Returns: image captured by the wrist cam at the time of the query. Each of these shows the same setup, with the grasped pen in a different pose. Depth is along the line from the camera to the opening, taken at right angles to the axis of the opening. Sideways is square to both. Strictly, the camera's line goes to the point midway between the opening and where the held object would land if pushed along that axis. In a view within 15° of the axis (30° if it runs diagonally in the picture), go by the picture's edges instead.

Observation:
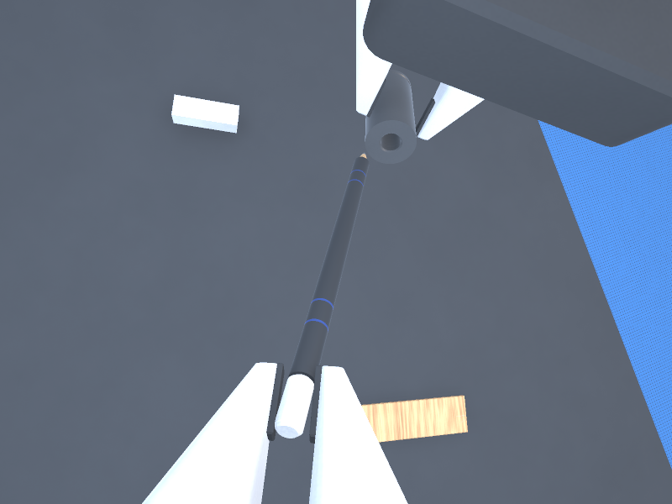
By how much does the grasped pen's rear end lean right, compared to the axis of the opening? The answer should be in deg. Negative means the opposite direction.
-5.9

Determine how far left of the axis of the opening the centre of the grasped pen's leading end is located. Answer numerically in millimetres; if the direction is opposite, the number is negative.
12.4

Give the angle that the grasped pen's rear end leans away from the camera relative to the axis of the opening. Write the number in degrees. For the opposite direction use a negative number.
-9.8

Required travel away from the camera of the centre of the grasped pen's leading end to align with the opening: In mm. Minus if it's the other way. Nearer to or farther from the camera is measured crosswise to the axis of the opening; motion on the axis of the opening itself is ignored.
-5.3
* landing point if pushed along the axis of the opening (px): [364, 153]

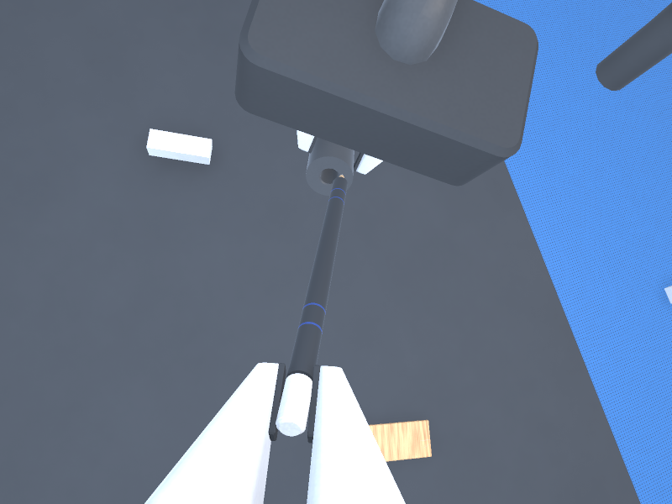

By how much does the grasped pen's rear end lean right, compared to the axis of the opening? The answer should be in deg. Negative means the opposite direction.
-3.1

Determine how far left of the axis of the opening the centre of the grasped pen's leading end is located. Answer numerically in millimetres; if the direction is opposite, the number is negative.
-6.2

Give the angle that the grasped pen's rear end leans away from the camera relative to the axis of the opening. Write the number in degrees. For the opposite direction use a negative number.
-11.0

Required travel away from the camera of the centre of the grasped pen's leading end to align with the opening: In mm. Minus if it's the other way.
4.9
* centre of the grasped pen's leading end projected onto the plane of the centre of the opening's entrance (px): [342, 169]

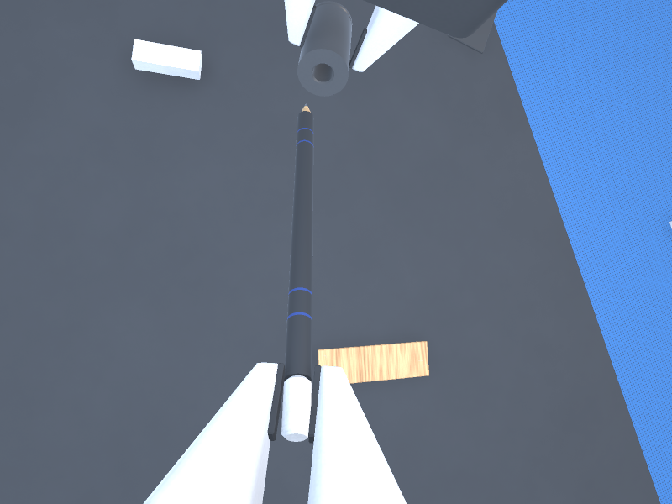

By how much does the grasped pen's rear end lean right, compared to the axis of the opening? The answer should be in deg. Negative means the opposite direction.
4.1

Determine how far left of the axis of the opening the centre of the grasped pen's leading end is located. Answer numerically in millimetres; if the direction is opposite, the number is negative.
5.4

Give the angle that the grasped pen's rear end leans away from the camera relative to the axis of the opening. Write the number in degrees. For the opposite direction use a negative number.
-3.7

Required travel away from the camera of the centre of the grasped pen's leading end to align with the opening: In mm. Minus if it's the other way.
-4.6
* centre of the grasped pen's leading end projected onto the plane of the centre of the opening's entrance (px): [310, 80]

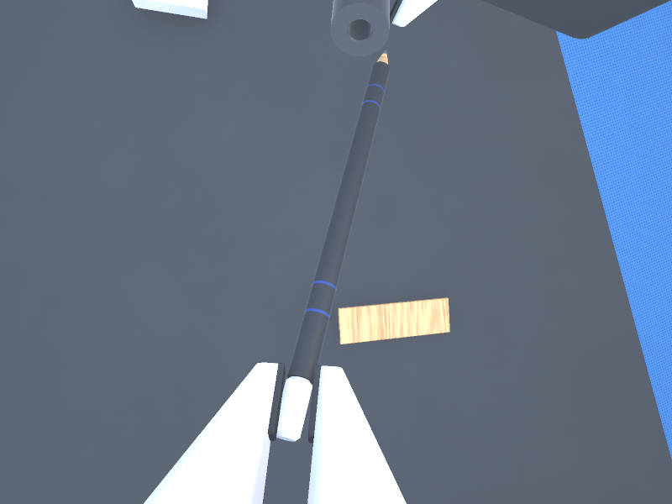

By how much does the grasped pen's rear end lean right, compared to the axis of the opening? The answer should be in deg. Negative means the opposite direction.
-9.3

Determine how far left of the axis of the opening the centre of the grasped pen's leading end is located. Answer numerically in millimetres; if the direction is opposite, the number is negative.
-10.5

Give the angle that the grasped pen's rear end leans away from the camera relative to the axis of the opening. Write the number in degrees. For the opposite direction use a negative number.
0.3

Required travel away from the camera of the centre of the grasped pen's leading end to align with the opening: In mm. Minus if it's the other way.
-1.4
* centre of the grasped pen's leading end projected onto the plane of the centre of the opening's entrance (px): [385, 34]

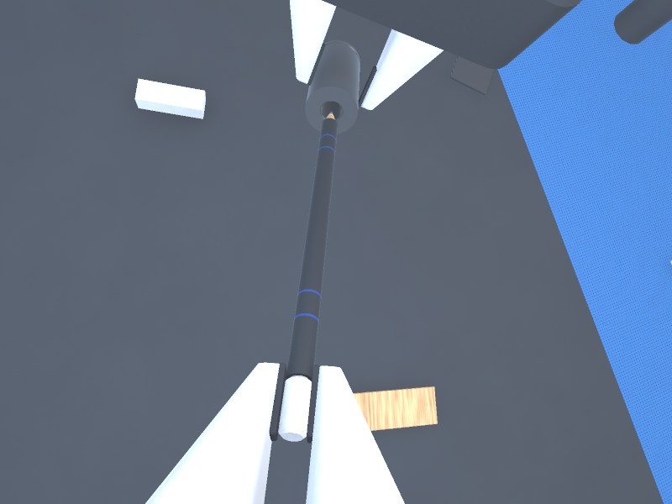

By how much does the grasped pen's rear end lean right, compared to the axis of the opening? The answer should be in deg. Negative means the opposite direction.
0.0

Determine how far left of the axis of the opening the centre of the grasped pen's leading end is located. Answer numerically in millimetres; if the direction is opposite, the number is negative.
0.0

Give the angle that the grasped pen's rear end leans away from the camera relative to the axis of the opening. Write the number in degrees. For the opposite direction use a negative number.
0.0

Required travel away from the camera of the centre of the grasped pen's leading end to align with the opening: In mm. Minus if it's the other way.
0.0
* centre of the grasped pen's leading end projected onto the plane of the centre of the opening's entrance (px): [331, 111]

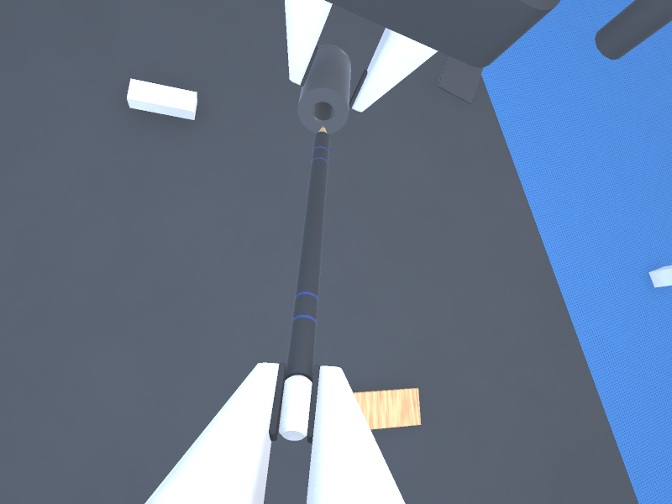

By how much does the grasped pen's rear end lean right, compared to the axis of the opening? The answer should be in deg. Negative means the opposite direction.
0.7

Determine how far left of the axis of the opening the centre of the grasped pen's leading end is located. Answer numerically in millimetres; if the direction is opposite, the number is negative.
-1.0

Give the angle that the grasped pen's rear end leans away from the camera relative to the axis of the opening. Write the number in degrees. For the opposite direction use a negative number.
-2.2

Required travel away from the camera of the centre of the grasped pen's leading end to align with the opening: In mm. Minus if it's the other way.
-3.4
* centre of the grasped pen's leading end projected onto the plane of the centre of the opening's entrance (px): [324, 118]

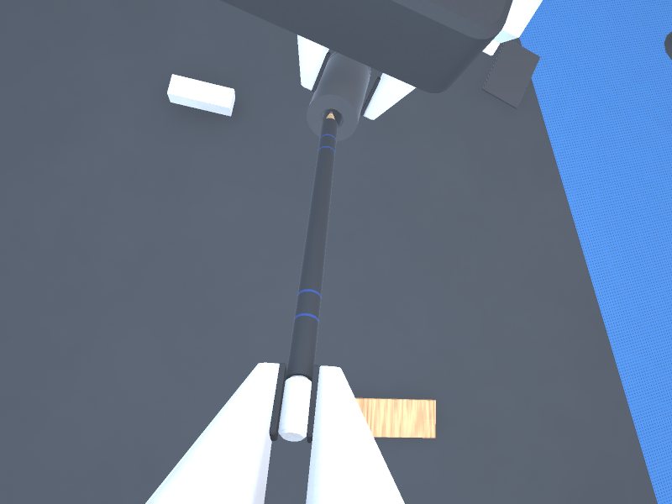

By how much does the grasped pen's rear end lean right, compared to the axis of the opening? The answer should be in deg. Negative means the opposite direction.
6.5

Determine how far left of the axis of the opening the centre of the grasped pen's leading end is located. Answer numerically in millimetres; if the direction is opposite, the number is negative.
1.3

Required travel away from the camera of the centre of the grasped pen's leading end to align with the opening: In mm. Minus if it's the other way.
4.0
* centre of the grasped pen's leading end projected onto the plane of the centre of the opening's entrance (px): [331, 110]

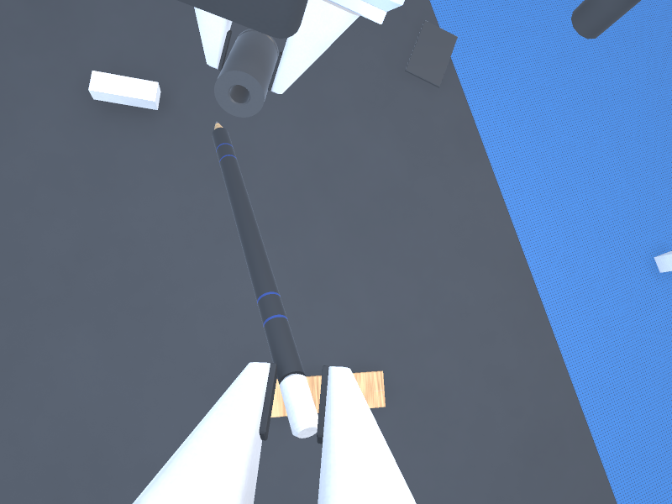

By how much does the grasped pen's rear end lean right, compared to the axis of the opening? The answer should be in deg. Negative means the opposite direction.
18.5

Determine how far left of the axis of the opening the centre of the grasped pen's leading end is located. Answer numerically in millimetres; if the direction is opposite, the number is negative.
4.6

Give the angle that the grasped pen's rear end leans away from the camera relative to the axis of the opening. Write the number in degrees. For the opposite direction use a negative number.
-11.0

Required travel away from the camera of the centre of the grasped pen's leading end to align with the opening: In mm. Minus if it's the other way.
-3.6
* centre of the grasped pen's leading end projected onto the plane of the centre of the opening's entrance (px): [227, 96]
